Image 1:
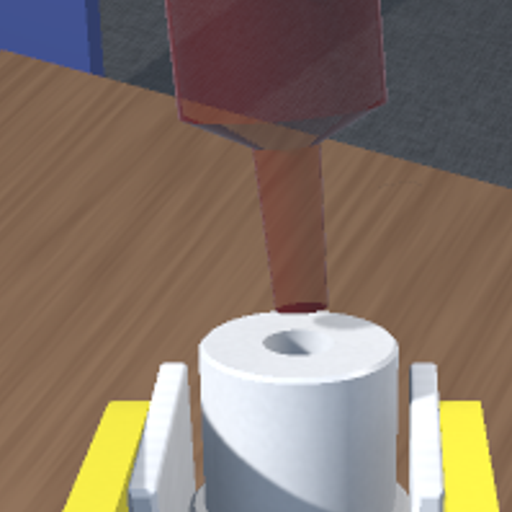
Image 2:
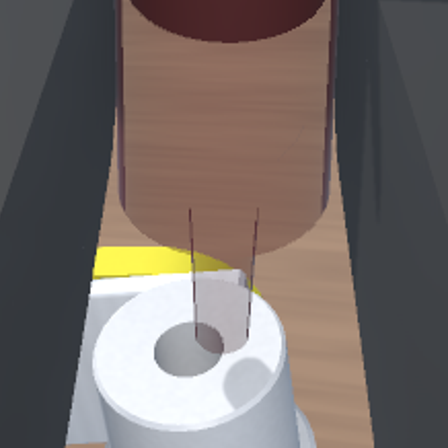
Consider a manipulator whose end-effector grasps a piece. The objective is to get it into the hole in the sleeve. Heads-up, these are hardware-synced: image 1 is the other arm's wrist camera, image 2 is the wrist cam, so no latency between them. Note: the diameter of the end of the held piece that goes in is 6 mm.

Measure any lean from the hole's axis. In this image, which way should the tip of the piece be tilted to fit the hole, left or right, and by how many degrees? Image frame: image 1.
Left, 5 degrees
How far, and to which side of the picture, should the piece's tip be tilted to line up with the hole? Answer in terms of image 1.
5° to the left
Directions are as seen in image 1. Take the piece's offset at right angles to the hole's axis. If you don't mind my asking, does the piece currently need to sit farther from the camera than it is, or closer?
closer
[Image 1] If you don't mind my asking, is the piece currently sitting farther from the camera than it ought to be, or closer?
farther
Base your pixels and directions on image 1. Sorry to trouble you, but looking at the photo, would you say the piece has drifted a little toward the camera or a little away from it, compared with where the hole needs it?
away
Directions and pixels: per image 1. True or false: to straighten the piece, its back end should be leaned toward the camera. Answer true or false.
true
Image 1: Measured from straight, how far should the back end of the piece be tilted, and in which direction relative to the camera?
7°, toward the camera
